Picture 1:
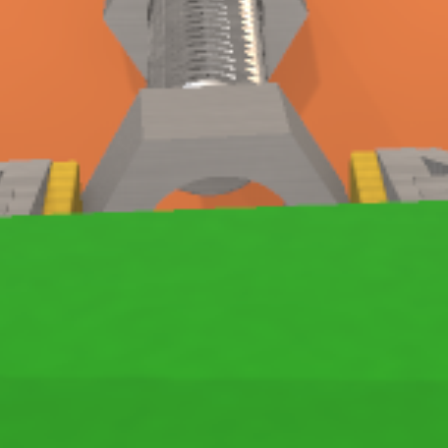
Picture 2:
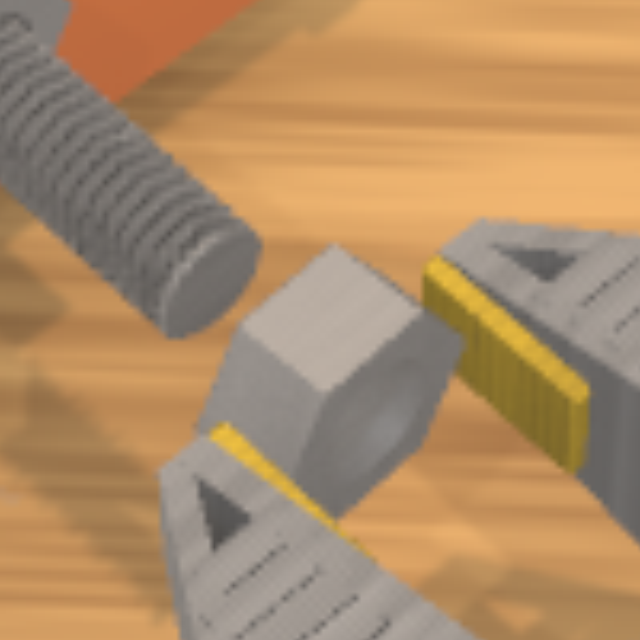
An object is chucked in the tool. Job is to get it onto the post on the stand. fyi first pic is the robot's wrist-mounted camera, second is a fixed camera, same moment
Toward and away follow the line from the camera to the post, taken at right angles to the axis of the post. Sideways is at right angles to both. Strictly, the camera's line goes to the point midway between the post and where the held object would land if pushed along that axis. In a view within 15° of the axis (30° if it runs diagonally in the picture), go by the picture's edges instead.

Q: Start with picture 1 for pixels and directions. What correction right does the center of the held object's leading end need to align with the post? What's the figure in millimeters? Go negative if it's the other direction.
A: 0
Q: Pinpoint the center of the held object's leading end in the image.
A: (212, 189)
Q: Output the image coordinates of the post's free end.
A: (209, 141)
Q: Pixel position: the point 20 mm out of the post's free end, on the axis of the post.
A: (212, 281)
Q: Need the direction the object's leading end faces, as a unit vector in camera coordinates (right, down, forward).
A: [-0.17, -0.44, 0.88]
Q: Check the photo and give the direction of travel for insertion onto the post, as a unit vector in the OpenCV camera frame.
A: [-0.12, -0.45, 0.88]
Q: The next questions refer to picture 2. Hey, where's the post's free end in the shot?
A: (213, 285)
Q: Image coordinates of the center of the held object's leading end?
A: (286, 350)
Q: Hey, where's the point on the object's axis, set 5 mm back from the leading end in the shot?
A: (338, 391)
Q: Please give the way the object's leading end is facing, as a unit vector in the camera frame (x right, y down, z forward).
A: [-0.72, -0.49, 0.49]
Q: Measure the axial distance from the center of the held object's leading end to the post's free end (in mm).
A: 7
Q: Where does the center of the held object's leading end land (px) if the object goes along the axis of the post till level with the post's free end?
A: (214, 285)
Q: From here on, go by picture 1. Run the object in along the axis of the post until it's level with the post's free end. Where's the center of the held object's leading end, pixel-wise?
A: (211, 142)
